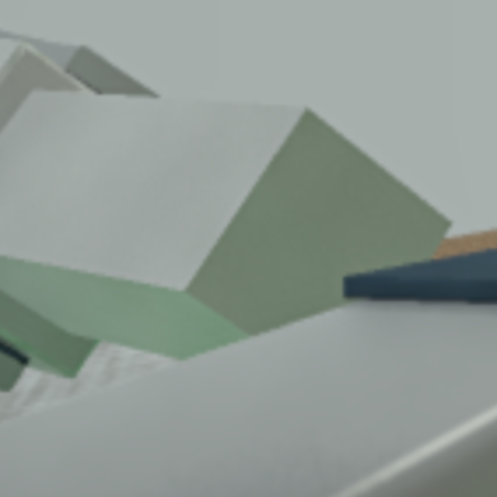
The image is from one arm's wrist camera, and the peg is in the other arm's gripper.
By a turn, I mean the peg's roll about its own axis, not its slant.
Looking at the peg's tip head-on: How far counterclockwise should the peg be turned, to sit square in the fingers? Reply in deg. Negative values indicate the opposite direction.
+3
